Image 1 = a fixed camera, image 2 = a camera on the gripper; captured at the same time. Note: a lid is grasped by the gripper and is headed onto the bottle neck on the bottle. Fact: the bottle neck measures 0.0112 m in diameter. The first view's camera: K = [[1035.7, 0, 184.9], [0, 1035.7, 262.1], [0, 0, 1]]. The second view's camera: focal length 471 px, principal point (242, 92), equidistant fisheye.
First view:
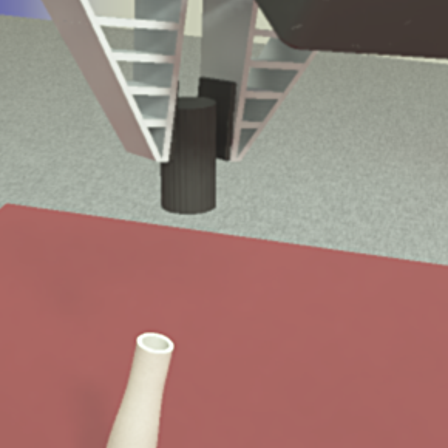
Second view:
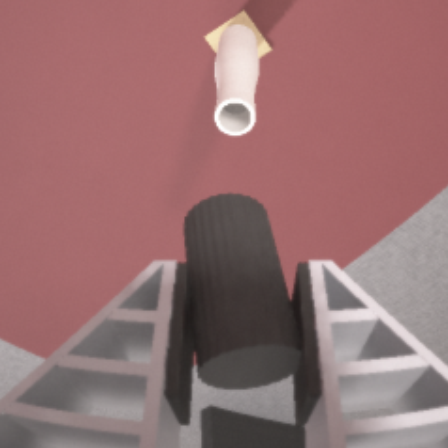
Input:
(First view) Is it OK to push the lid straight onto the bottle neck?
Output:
Not yet. Swing the lid's tail end 13 deg right and 4 deg closer to the camera, pivoting on its leading end. Shift the lid 1 mm left and 1 mm closer to the camera. Then guide it straight on.
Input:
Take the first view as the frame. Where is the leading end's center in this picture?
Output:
(188, 206)
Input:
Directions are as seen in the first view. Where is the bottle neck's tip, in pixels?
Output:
(155, 342)
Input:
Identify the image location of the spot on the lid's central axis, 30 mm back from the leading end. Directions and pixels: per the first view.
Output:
(187, 104)
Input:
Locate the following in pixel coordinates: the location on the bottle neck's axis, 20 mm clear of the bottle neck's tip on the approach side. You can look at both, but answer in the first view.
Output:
(168, 286)
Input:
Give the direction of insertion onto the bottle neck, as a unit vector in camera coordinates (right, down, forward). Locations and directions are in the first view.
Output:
[-0.20, 0.88, 0.43]
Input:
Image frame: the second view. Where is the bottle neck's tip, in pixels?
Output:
(235, 117)
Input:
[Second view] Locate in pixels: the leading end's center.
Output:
(225, 223)
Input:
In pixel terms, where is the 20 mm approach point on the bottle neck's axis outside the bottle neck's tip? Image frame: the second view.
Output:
(233, 153)
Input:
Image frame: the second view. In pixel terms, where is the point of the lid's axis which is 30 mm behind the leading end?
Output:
(251, 366)
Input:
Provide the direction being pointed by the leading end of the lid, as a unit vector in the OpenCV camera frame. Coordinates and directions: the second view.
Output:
[-0.15, -0.53, 0.84]
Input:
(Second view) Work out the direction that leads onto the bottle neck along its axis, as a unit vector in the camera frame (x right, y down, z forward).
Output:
[0.00, -0.37, 0.93]
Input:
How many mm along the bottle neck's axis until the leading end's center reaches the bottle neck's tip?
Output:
47 mm
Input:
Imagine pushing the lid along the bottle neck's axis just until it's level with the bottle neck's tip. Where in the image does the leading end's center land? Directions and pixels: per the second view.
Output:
(231, 119)
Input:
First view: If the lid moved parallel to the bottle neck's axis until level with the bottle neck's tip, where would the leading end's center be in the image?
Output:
(157, 341)
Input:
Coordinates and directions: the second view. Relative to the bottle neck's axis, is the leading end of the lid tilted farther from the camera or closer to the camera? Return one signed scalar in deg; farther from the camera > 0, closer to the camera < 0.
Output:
-10
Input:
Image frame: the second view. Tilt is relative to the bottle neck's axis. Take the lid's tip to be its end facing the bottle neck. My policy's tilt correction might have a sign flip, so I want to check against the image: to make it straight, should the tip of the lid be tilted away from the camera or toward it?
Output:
The tip should be tilted away from the camera.
